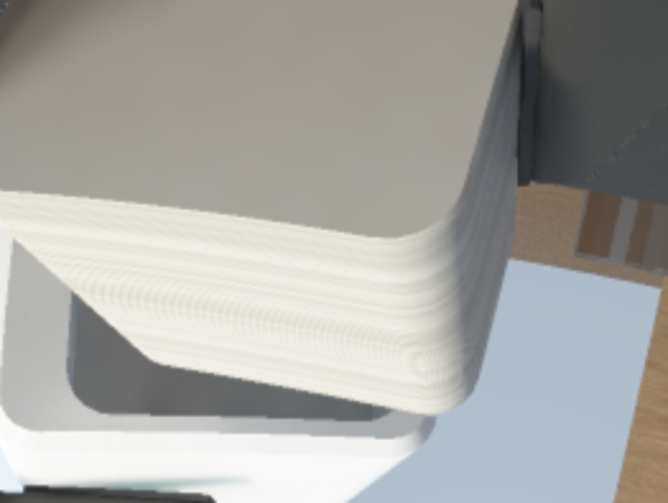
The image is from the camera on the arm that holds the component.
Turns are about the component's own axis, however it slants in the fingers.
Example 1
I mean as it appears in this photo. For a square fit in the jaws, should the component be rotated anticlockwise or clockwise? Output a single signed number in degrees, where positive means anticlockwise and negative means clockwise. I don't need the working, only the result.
14

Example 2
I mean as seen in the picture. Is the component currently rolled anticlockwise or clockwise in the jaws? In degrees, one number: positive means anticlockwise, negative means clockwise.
-14
